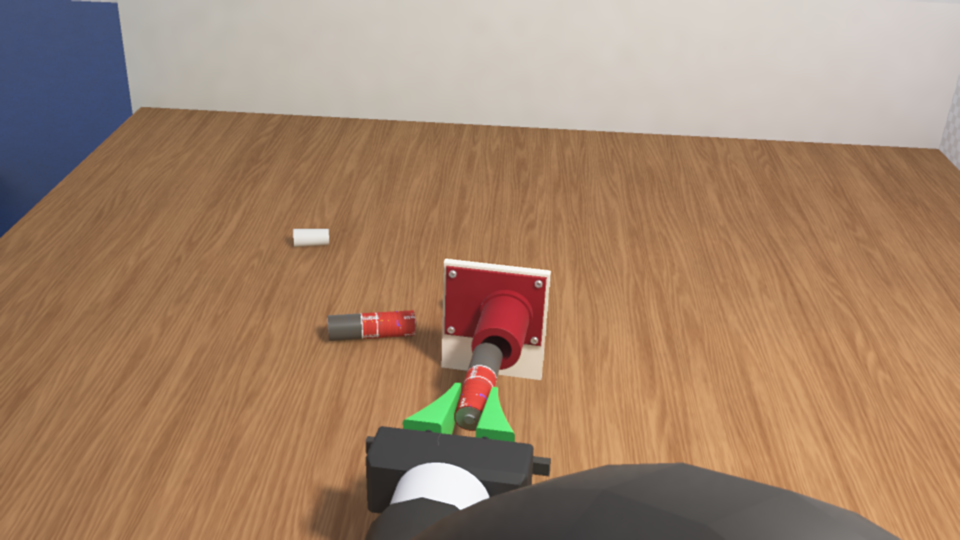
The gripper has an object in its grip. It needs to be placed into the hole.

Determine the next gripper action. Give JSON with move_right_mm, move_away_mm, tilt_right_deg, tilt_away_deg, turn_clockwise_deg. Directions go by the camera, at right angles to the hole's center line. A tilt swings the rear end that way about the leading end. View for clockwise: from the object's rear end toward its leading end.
{"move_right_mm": 4.3, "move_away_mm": -4.9, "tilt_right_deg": -1, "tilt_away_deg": -3, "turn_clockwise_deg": 0}
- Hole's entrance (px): (496, 349)
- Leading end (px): (487, 355)
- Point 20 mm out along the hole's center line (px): (491, 364)
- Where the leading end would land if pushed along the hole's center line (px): (488, 352)
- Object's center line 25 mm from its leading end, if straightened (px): (481, 374)
